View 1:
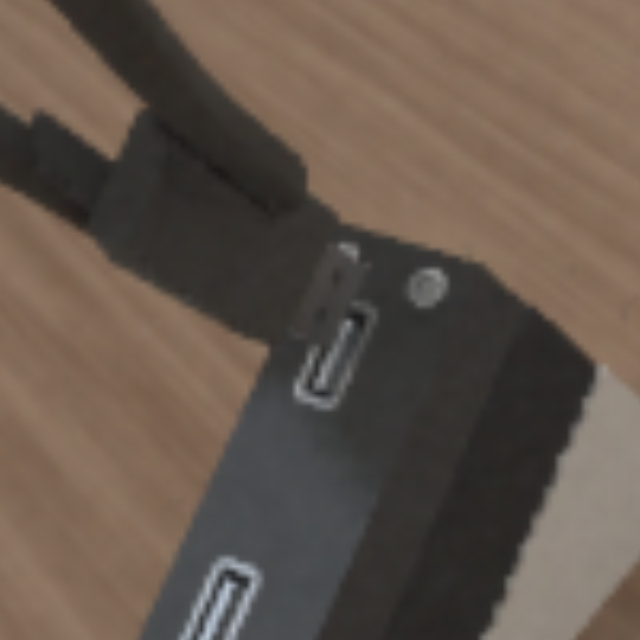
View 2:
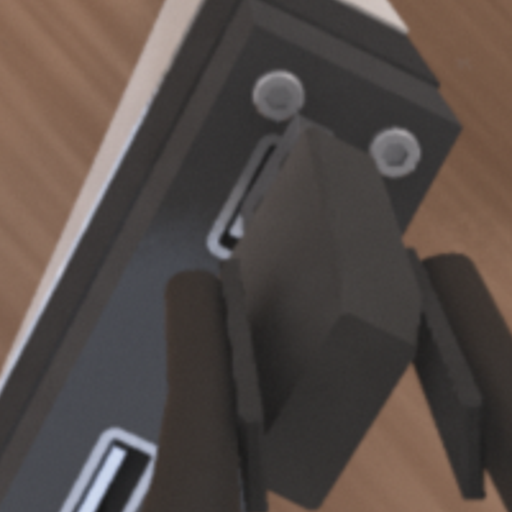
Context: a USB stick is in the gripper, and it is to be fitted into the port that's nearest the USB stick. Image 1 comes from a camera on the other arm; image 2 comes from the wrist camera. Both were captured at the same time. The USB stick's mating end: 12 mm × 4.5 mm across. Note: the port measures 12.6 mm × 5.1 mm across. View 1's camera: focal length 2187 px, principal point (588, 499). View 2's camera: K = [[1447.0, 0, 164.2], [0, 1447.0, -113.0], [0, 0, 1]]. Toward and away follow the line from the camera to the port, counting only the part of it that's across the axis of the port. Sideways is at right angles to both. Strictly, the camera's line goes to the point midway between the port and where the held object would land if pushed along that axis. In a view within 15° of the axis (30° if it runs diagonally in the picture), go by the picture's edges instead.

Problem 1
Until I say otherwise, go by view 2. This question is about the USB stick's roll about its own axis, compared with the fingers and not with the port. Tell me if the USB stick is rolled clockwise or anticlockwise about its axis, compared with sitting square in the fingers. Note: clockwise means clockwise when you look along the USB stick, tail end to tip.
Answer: Clockwise

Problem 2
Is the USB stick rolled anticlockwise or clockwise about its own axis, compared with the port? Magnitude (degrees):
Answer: 1 degree clockwise

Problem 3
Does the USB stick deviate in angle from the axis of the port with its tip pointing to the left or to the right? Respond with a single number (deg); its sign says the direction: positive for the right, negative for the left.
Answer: 2

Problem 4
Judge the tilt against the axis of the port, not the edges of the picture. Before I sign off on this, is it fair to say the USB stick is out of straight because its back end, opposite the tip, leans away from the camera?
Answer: Yes

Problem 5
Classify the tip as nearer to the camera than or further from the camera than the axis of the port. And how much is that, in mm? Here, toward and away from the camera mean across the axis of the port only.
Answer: 4.2 mm nearer

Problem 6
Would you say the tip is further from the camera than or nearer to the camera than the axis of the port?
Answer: Nearer
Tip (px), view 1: (337, 305)
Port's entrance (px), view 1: (335, 352)
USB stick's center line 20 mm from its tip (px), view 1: (254, 252)
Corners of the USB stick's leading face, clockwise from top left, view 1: (341, 258), (369, 267), (332, 353), (304, 343)
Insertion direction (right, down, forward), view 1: [0.38, 0.29, 0.88]
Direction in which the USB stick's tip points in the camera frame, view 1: [0.39, 0.24, 0.89]
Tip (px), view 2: (286, 170)
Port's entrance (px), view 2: (264, 203)
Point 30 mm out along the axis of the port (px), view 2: (291, 332)
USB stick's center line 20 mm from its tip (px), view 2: (302, 258)
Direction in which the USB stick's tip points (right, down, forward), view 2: [0.01, -0.20, 0.98]
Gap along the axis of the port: 3.4 mm
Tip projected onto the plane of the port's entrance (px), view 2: (283, 159)
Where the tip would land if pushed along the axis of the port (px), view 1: (349, 315)
